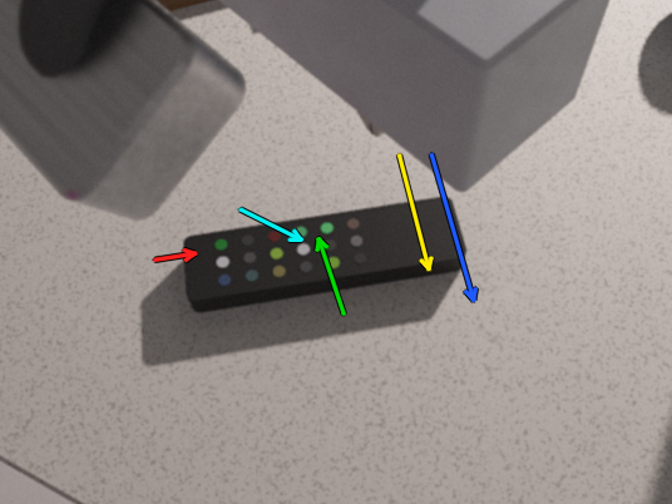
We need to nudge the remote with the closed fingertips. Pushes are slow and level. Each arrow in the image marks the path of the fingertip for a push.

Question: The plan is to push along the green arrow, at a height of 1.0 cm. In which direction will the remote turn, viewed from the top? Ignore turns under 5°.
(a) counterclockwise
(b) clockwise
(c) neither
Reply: c

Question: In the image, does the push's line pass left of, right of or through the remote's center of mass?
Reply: Through it

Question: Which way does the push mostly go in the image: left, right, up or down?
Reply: up
